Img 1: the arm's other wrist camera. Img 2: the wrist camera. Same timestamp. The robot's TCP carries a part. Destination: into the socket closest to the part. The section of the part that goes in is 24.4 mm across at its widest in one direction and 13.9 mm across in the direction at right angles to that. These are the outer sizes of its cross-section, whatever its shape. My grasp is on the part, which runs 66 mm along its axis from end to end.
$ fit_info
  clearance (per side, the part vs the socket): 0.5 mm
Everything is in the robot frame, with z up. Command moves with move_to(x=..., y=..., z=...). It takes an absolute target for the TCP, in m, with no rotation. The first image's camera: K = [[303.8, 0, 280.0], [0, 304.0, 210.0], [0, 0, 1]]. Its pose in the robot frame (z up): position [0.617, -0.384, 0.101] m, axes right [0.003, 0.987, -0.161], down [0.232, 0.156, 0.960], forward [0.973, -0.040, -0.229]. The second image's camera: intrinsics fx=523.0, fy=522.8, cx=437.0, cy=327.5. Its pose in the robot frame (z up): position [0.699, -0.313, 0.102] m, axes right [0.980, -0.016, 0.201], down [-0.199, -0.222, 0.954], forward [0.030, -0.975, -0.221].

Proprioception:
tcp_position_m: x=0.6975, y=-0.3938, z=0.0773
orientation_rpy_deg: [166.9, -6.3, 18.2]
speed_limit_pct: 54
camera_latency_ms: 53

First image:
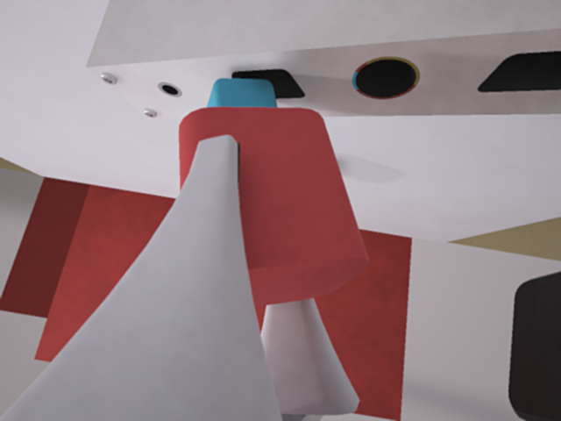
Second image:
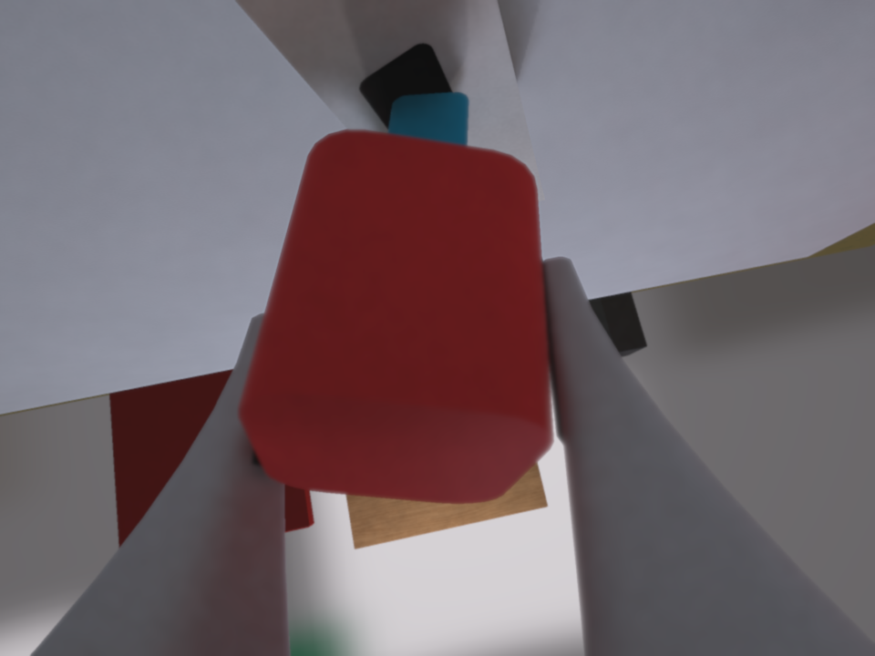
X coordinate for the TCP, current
0.6975 m
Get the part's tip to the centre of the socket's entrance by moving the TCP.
move_to(x=0.6963, y=-0.3867, z=0.0732)
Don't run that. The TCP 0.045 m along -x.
move_to(x=0.6525, y=-0.3938, z=0.0773)
